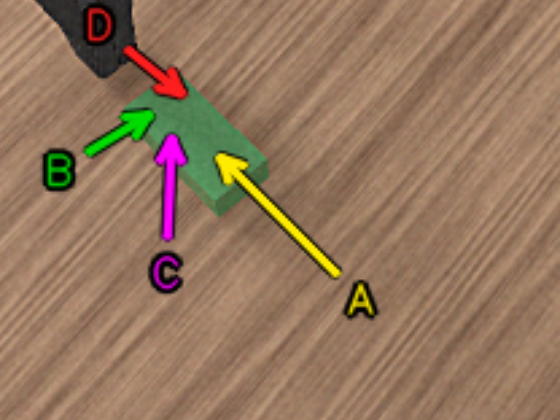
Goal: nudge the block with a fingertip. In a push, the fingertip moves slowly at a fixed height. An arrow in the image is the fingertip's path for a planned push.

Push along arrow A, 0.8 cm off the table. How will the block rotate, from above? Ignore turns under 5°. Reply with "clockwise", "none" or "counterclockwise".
none
